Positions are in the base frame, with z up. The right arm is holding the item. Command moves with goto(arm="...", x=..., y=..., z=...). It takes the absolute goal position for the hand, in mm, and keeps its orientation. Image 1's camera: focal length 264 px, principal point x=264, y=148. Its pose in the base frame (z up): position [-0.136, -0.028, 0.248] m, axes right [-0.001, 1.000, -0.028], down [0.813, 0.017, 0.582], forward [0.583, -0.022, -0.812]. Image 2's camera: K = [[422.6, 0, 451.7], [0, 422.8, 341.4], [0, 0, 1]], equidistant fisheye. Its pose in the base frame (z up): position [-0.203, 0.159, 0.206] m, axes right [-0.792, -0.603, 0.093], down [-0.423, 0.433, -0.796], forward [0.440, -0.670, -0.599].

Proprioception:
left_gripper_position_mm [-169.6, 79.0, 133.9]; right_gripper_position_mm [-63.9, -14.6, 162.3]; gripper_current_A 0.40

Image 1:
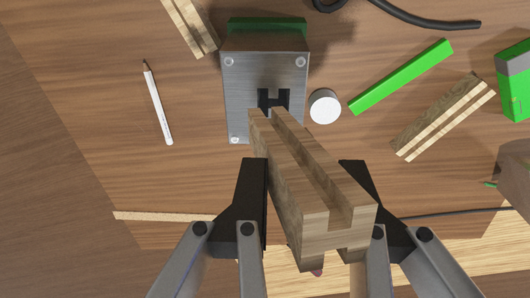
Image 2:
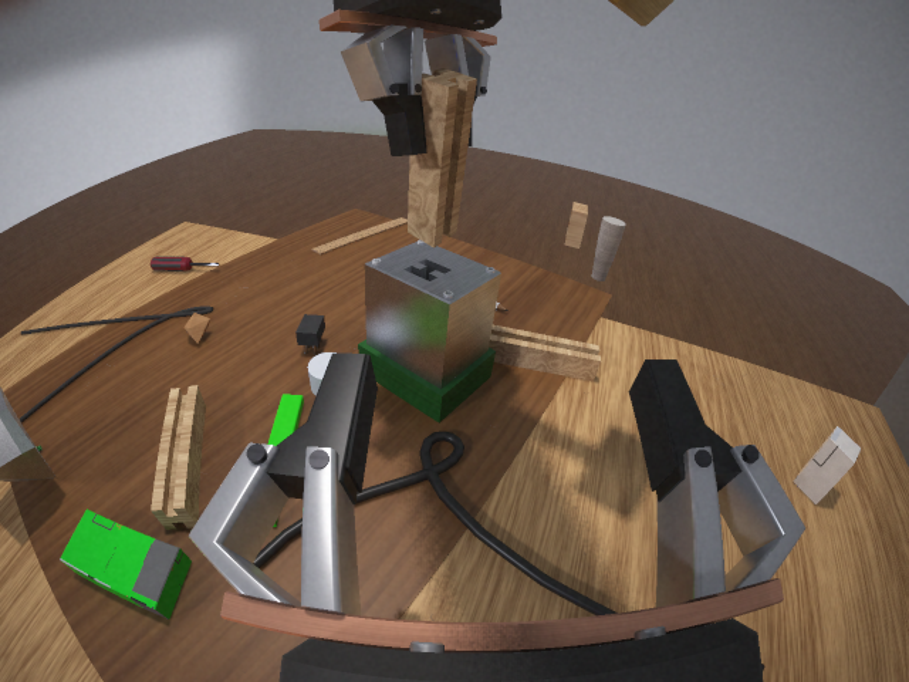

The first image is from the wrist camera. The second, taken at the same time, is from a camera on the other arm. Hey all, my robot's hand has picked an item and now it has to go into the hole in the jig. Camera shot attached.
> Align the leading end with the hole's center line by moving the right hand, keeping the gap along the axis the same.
goto(arm="right", x=-66.3, y=-10.0, z=162.3)
